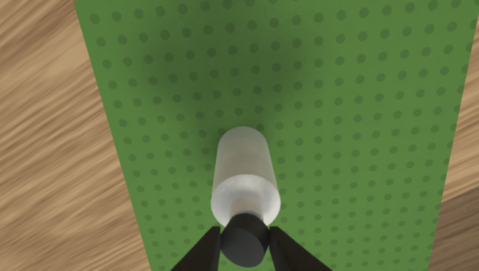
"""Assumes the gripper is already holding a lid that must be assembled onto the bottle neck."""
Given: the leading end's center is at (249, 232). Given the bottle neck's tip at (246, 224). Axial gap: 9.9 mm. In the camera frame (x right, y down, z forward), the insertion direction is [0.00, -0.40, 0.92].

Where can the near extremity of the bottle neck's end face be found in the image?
(245, 210)
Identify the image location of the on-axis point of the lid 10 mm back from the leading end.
(243, 243)
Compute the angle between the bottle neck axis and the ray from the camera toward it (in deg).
39
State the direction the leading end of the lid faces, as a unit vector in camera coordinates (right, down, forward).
[0.37, -0.37, 0.85]
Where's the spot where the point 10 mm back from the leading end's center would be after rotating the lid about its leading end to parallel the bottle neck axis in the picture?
(249, 244)
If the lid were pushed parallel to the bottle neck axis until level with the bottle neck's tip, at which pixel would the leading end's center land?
(248, 221)
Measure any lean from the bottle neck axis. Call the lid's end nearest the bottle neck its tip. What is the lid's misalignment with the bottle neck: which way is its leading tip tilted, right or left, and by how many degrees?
Right, 22 degrees
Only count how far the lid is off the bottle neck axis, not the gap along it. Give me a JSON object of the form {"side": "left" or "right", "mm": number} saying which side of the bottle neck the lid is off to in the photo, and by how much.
{"side": "right", "mm": 1.2}
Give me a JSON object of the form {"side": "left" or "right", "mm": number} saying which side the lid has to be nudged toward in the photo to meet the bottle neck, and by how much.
{"side": "left", "mm": 1.2}
